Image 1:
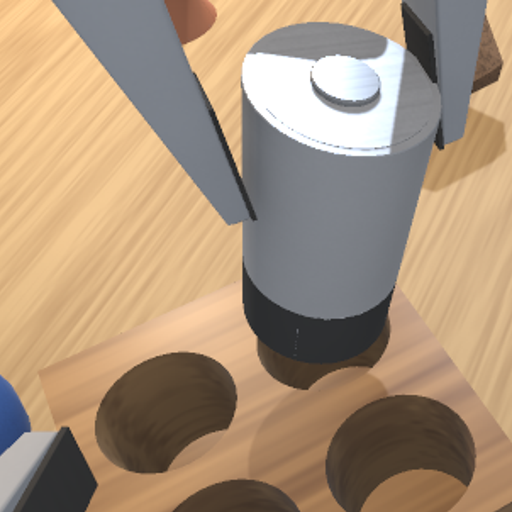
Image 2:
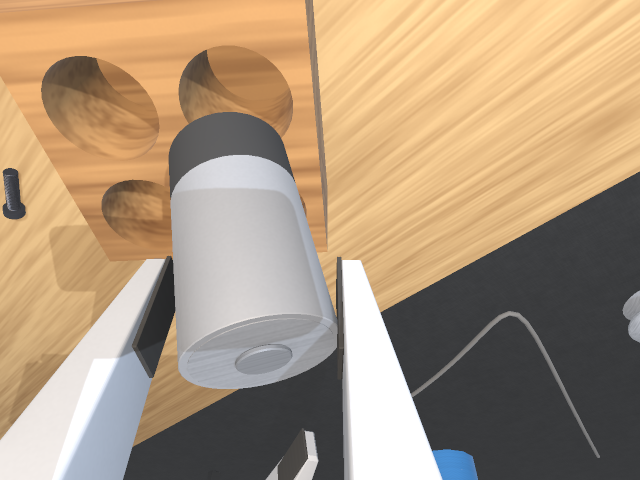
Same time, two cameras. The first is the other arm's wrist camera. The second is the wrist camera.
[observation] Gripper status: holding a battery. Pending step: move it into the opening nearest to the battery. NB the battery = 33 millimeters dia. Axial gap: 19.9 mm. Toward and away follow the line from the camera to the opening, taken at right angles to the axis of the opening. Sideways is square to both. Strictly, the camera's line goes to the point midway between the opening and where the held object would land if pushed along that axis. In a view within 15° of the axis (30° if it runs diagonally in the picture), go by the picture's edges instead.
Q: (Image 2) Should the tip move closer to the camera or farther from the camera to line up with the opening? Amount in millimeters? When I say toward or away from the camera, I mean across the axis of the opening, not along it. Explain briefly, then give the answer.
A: Image 2: tip at [229, 160], opening at [236, 104]
Image 1: tip at [316, 305], opening at [323, 333]
Let g be the gap along the axis, d the offset away from image 2's camera, and s the offset to the right in image 2
s ≈ 3.1 mm
In image 2 it looks 15.3 mm out along the axis: 0.46 g + 0.89 d - 0.02 s = 15.3
In image 1 it looks 6.8 mm out along the axis: 0.63 g - 0.73 d - 0.25 s = 6.8
Solving: g = 20.0 mm, d = 6.9 mm
Answer: 6.9 mm closer

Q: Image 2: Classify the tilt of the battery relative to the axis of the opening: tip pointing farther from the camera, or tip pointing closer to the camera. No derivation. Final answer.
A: closer

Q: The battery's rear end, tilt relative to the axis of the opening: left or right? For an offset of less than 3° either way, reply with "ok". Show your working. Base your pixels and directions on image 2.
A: Tip at [229, 160]
50 mm back along its center line: [255, 309]
If it were straight, that would be at [186, 294]
The difference has a component of 71.6 px right
At about 4.81 px/mm, that's 71.6 / 4.81 = 14.9 mm
Its rear end leans asin(14.9 / 50) = 17° that way, so its tip points left
Answer: right
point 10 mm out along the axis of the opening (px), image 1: [314, 309]
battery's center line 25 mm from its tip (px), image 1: [325, 232]
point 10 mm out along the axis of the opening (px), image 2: [231, 119]
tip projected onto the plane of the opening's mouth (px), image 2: [239, 126]
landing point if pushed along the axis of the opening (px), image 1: [333, 354]

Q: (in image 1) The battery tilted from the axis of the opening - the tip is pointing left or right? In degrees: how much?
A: 16° left

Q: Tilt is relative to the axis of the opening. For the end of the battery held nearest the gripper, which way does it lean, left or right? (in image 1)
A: right
